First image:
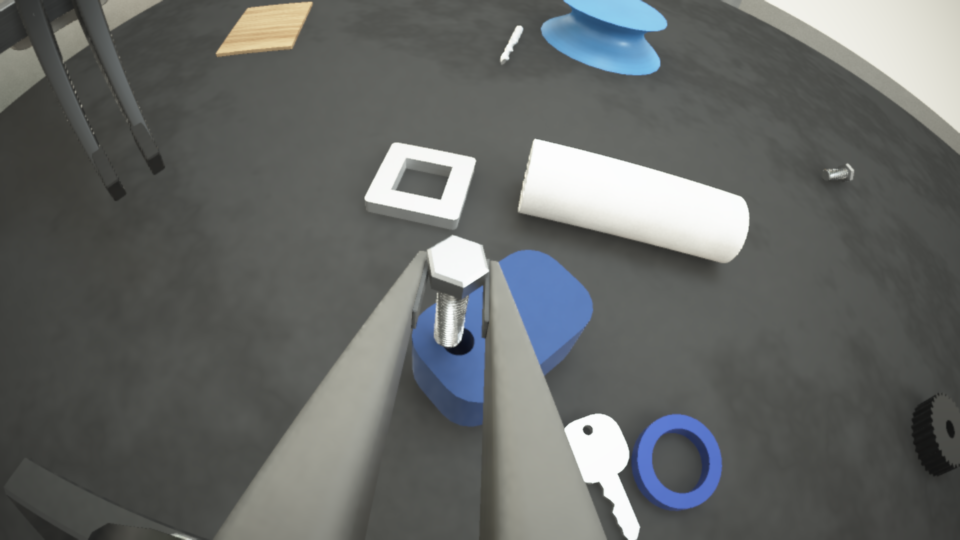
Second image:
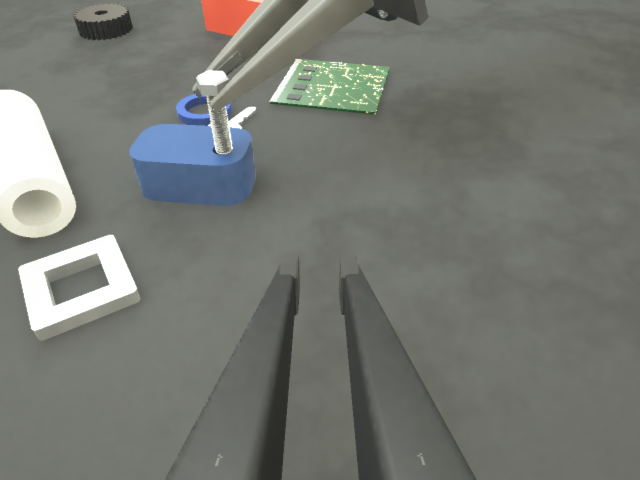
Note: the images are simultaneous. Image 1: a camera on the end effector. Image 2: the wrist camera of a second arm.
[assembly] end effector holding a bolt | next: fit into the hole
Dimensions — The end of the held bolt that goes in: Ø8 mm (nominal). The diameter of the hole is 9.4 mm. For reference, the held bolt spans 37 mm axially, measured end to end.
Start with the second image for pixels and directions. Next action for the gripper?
Shift the bolt 0.8 mm left and 3.1 mm to the far side. Then slide it straight in.
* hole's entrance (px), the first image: [458, 340]
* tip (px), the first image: [447, 335]
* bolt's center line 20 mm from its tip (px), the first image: [452, 298]
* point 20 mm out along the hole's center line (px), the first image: [464, 304]
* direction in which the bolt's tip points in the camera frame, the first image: [-0.12, 0.58, 0.81]
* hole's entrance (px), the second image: [222, 149]
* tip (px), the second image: [224, 150]
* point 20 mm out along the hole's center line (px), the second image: [215, 111]
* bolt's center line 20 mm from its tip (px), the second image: [217, 112]
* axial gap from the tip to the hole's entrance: 1.2 mm
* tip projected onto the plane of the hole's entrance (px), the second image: [224, 152]
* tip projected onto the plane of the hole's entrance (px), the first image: [447, 337]
